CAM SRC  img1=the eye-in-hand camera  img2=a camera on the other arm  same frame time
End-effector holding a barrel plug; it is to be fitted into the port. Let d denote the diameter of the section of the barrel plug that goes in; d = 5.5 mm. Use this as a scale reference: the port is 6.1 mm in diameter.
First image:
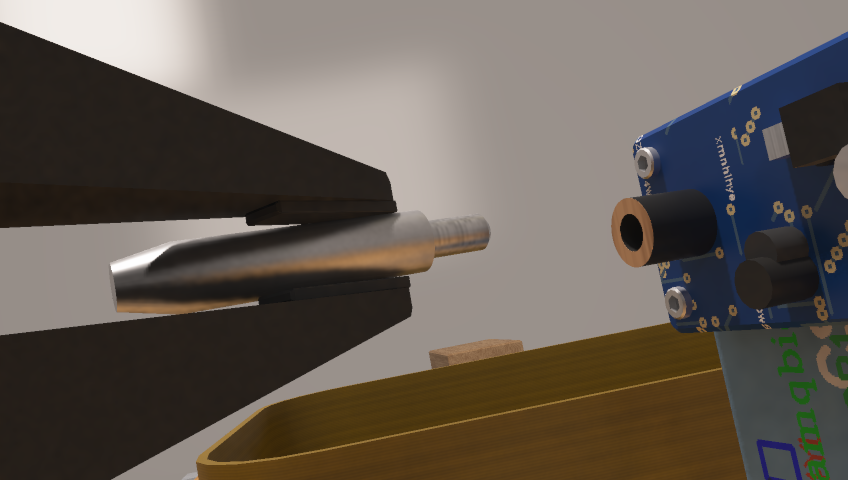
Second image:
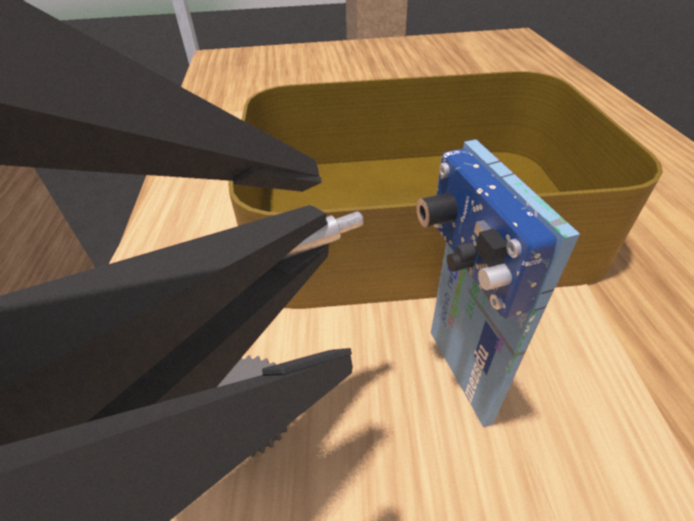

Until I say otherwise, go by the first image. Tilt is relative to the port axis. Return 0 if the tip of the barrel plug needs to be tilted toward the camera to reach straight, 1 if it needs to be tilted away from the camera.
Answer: 0

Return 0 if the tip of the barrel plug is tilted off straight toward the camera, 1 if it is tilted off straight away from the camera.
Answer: 1

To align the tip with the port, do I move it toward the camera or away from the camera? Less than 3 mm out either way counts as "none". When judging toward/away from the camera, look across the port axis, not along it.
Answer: none

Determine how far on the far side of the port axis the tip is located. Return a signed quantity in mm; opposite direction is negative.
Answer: 0

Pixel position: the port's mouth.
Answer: (631, 232)

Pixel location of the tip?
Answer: (483, 231)

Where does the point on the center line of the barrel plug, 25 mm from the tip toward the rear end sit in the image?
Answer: (327, 255)

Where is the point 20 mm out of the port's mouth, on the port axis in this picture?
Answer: (519, 251)

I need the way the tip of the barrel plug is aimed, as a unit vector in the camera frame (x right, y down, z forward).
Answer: [0.87, -0.13, 0.47]

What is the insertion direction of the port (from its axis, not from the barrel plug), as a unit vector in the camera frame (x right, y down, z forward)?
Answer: [0.94, -0.14, 0.31]

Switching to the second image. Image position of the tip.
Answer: (361, 218)

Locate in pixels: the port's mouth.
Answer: (422, 212)

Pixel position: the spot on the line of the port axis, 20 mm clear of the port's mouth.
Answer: (374, 223)

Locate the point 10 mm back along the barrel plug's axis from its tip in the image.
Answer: (337, 226)

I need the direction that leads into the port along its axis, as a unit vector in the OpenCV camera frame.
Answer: [0.95, -0.22, 0.20]

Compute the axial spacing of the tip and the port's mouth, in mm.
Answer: 25

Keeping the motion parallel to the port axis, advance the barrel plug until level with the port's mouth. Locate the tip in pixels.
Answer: (423, 204)

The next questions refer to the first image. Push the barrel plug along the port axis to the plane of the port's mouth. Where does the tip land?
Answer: (626, 209)

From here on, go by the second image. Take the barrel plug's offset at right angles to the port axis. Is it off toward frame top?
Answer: Yes

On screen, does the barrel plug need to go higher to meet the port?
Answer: No

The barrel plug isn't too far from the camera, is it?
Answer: No, it isn't.

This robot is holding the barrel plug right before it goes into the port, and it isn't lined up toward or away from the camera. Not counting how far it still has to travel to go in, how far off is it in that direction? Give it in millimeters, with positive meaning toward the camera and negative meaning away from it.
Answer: +2 mm
